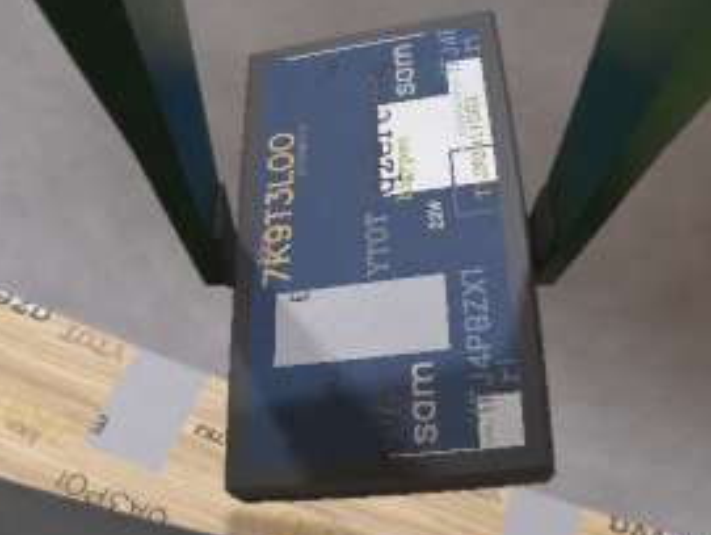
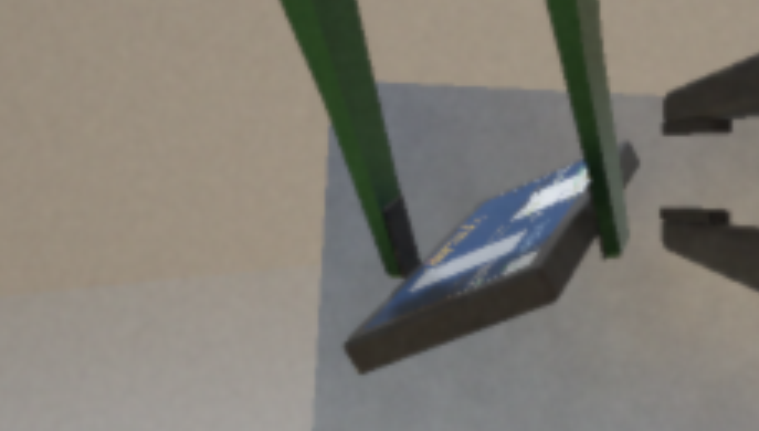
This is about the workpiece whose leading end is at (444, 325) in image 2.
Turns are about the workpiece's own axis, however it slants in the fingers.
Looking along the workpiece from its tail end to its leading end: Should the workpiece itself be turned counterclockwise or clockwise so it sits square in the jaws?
Counterclockwise
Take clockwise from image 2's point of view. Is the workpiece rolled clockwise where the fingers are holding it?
No
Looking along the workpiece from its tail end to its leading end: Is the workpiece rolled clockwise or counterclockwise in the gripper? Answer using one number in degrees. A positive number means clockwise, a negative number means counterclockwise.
15.6
